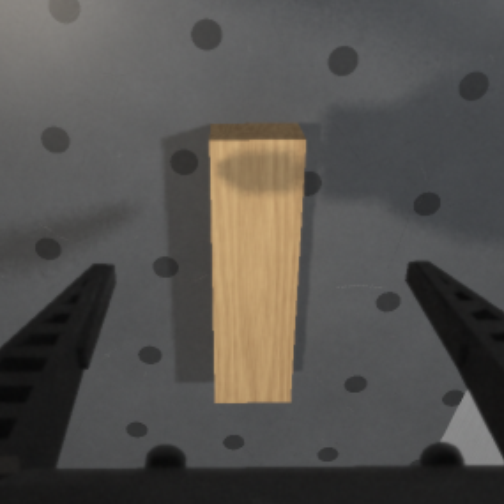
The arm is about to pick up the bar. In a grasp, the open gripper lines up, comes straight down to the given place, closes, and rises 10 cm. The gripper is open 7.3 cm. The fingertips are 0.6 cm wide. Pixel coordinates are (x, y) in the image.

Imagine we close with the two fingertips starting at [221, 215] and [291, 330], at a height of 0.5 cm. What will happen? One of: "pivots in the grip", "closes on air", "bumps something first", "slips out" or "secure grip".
bumps something first
